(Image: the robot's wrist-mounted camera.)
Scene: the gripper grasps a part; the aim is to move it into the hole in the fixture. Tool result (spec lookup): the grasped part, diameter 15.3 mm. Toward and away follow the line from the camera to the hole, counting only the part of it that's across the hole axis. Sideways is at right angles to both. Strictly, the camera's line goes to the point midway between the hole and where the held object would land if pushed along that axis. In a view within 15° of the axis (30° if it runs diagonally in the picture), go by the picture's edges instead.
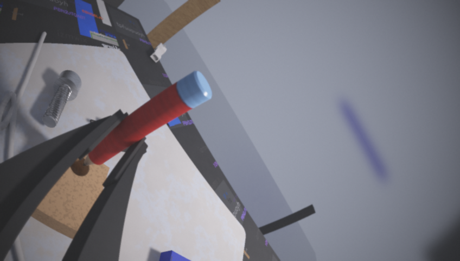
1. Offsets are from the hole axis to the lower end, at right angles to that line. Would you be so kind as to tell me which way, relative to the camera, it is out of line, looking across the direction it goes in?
Away from the camera

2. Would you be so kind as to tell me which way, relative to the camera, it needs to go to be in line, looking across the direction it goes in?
Toward the camera

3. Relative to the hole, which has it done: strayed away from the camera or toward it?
away

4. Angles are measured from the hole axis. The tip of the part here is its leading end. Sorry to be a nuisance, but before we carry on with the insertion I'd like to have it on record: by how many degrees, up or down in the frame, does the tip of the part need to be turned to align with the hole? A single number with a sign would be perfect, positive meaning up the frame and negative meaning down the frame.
-6°

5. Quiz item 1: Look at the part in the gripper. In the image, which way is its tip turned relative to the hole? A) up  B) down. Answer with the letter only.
A

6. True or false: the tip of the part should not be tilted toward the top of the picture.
True
